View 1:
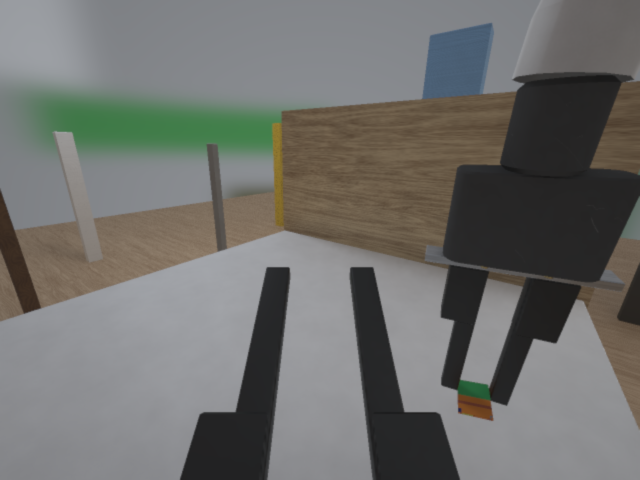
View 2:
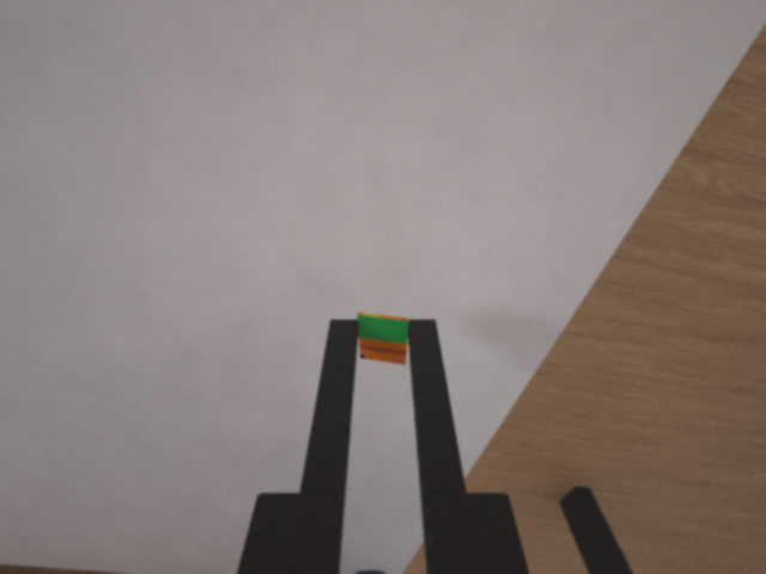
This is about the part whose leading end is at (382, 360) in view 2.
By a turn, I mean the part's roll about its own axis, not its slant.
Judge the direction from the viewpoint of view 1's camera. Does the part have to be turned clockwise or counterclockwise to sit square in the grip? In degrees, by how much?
Clockwise, 10 deg

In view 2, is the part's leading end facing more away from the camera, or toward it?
Away

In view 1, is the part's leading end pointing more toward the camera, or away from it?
Toward

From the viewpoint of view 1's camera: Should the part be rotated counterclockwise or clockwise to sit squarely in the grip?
Clockwise

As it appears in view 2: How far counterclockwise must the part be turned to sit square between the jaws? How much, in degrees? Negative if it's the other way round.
10
